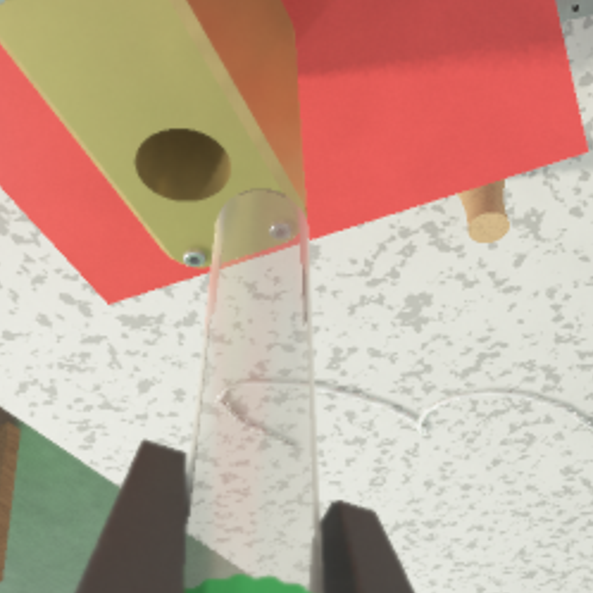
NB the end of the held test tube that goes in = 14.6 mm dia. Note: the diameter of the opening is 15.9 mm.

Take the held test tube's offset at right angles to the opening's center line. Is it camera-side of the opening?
Yes.
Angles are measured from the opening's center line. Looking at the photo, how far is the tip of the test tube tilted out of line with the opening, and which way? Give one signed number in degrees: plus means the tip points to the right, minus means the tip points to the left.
3°
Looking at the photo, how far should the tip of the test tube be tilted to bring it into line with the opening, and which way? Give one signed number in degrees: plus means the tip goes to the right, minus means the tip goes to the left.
-3°
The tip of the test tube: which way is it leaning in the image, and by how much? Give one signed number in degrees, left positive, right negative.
-3°
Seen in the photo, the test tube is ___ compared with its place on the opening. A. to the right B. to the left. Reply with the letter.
A
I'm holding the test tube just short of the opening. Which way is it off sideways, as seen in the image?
Right.
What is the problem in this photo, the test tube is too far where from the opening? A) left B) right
B
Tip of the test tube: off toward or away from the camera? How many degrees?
Away, 18°
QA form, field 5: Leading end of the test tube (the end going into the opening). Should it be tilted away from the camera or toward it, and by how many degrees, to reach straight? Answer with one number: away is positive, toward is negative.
-18°
